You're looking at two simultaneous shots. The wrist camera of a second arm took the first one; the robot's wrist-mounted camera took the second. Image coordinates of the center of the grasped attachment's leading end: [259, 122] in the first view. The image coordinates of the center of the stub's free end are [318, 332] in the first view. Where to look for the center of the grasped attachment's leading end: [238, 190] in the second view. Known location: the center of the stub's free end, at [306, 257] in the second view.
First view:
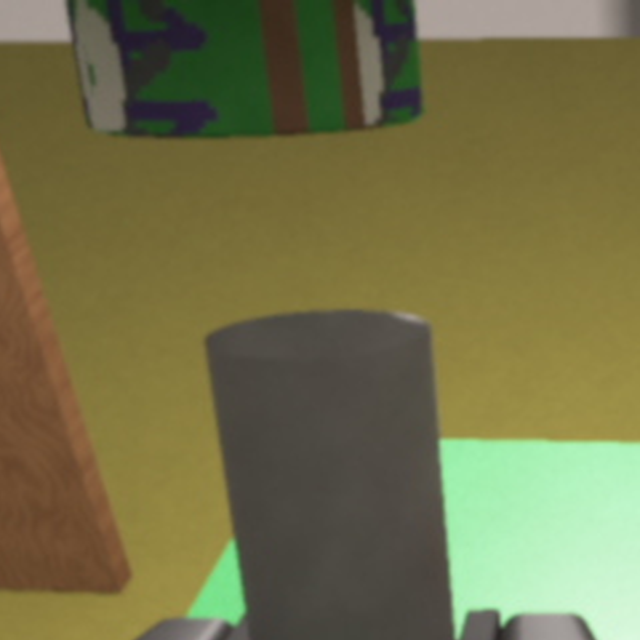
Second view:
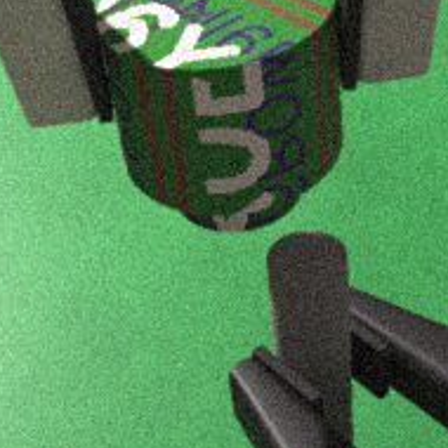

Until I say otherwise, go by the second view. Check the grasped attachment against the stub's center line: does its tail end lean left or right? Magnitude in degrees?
0°
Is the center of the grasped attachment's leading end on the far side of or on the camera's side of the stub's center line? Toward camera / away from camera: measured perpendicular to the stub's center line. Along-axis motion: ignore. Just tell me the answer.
Far side
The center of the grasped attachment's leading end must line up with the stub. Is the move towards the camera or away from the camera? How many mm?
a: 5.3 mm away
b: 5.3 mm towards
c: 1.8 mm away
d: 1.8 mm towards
b
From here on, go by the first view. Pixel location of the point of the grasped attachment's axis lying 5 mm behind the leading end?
[248, 33]
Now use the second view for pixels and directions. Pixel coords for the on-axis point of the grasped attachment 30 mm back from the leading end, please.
[216, 19]
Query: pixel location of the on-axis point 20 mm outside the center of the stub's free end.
[300, 157]
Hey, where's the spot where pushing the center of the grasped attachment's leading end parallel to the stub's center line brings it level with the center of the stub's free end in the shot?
[244, 241]
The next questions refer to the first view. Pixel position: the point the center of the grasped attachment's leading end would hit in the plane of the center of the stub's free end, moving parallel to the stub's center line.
[281, 299]
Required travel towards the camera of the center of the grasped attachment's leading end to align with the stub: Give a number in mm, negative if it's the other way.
+10.8
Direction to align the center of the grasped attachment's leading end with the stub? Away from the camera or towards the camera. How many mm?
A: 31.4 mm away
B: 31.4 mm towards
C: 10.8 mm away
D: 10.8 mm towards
D
